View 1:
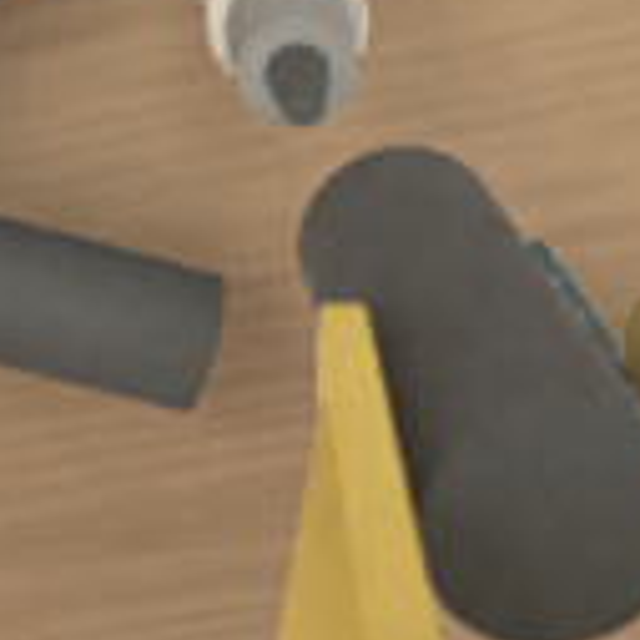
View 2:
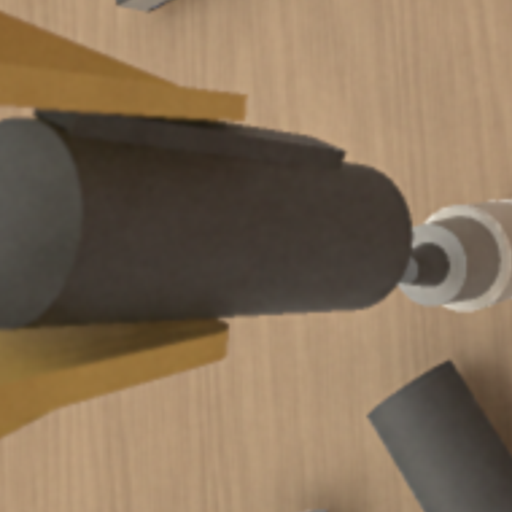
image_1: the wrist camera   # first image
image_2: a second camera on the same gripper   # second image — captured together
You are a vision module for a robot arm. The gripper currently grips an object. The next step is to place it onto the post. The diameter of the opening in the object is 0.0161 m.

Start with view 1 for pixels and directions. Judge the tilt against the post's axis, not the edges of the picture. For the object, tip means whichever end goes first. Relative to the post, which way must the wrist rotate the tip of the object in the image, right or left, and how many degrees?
Right, 5.4 degrees
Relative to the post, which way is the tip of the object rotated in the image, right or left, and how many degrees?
Left, 5.4 degrees
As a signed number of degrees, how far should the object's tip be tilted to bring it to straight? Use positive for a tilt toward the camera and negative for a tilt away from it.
+6.2°
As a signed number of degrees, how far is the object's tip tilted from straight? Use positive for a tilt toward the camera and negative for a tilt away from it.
-6.2°
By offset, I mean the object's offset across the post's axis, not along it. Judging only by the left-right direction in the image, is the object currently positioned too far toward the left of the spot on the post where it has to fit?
No
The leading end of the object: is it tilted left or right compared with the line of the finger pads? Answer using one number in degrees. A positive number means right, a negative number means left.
-3.9
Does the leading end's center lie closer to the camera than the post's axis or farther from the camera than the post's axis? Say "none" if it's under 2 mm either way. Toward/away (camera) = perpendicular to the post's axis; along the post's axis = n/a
Farther
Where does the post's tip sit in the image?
(304, 108)
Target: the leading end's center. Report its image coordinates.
(398, 242)
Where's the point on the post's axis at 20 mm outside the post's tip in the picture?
(321, 193)
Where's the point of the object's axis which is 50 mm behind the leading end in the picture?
(532, 483)
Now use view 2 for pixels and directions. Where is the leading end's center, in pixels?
(352, 236)
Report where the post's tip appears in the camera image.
(405, 269)
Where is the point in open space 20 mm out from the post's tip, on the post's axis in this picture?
(345, 282)
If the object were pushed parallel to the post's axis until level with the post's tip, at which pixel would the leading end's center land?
(426, 226)
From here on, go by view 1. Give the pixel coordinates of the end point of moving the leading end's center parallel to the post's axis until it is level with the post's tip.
(370, 132)
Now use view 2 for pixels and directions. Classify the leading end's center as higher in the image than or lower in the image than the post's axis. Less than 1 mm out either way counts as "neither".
Higher
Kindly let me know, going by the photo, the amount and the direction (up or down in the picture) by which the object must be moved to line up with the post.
Down, 5.9 mm
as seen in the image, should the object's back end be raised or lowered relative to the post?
it should be lowered.
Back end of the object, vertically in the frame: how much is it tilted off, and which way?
5.7°, up
